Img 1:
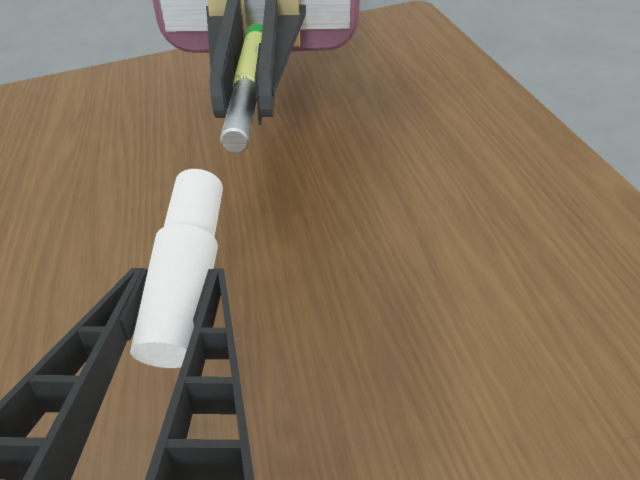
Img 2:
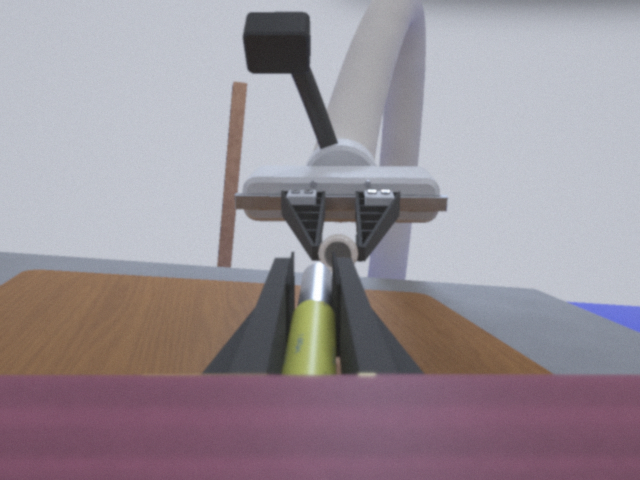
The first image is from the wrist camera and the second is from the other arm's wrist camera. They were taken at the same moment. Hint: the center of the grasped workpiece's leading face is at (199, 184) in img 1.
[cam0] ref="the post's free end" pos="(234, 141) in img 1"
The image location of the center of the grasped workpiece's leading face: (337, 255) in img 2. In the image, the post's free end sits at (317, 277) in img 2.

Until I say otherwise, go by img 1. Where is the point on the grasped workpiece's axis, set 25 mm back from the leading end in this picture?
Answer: (185, 250)
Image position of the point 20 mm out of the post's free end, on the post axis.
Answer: (227, 173)
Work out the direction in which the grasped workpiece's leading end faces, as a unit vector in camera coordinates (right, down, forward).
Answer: [0.01, -0.80, 0.60]
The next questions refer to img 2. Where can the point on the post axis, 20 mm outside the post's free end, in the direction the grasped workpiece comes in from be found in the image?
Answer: (318, 262)
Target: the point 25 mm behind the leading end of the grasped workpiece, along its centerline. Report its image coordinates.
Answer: (338, 253)
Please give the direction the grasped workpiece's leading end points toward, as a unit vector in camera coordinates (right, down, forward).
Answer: [-0.04, 0.01, -1.00]
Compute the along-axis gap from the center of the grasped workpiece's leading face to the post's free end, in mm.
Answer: 27.8 mm
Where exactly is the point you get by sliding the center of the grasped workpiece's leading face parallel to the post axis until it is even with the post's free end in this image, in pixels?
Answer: (338, 273)
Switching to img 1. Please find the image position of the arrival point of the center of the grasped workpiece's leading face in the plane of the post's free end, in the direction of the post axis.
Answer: (212, 138)
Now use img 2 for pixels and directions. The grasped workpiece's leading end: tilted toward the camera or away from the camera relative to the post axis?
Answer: Toward
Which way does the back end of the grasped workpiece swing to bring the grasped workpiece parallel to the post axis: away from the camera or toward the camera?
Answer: Toward
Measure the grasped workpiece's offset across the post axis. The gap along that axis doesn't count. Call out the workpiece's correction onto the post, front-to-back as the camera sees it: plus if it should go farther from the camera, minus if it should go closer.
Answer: +1.3 mm
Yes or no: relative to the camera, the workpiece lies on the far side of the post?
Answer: No
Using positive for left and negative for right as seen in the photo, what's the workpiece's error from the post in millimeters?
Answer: -7.4 mm
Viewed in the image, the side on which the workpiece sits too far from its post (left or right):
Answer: Right
